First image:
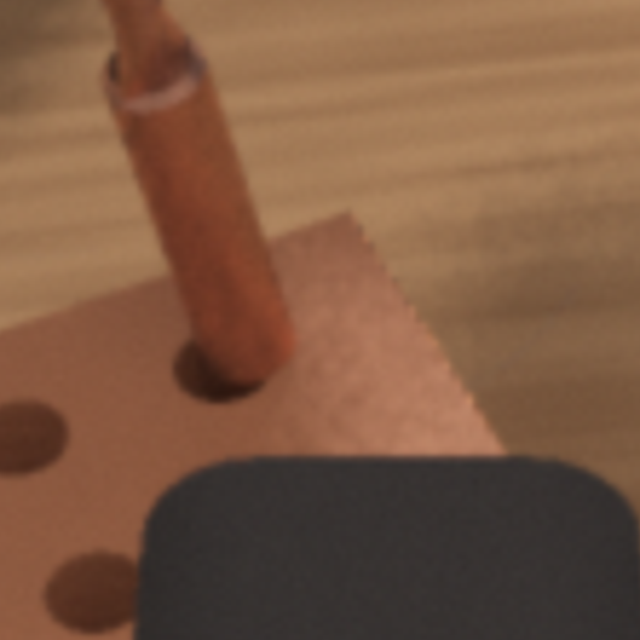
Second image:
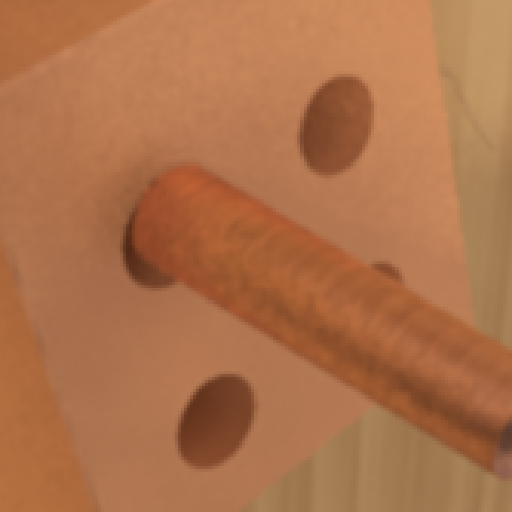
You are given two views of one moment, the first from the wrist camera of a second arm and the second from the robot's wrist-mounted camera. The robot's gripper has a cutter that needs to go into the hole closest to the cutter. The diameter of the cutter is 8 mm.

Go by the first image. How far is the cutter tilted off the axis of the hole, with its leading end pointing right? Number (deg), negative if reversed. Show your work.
Leading end at [251, 351]
30 mm back along its center line: [164, 102]
If it were straight, that would be at [221, 75]
The difference has a component of 59.1 px left
At about 13.37 px/mm, that's 59.1 / 13.37 = 4.4 mm
Its rear end leans asin(4.4 / 30) = 8° that way, so its leading end points right
Answer: 8

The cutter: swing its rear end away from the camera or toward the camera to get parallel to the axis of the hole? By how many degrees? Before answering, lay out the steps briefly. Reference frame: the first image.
If it were straight, the cutter would be seen about 44° from end-on
It's seen about 41° from end-on
Its rear end leans 44 - 41 = 3° toward the camera, so its leading end points away from the camera
Answer: 3° away

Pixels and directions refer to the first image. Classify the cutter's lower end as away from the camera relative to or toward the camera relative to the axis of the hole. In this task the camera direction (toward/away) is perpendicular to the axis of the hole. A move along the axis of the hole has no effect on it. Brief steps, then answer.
The first image: leading end at [251, 351], hole at [222, 366]
The second image: leading end at [166, 209], hole at [166, 236]
Let g be the gap along the axis, d the offset away from the first image's camera, and s the offset to the right in the first image
s ≈ 2.5 mm
In the first image it looks 0.9 mm out along the axis: 0.69 g + 0.73 d - 0.01 s = 0.9
In the second image it looks -0.8 mm out along the axis: 0.73 g - 0.58 d - 0.36 s = -0.8
Solving: g = 0.7 mm, d = 0.6 mm
Answer: away

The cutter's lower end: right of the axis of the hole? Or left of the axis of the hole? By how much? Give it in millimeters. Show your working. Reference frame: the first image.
Leading end at [251, 351], hole at [222, 366]
Gap along the axis ≈ 0.7 mm
Pushed straight in, it lands at [251, 357]
Its miss has a component of 29.9 px right
Scale that way ≈ 12.1 px/mm
Offset = 29.9 / 12.1 = 2.5 mm
Answer: 2.5 mm right
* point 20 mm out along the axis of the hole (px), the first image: [201, 189]
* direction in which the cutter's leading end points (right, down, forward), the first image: [0.18, 0.54, 0.82]
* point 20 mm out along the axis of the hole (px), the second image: [369, 332]
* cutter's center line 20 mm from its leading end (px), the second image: [379, 338]
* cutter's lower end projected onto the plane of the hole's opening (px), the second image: [160, 206]
